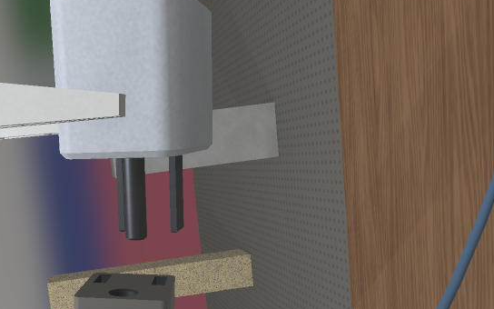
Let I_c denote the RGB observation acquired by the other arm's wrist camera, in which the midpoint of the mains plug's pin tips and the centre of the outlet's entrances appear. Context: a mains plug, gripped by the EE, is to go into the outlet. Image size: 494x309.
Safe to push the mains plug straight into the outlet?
Not yet. Tilt the mains plug's back end 2° right, pivoting on its tip. Turn it 11° counterclockwise, as seen from its back end. Move the mains plug 4 mm left and 12 mm closer to the camera. Then push it straight in.
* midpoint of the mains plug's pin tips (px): (144, 234)
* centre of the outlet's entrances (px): (127, 285)
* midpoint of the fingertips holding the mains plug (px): (153, 110)
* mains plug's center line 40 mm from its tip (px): (138, 50)
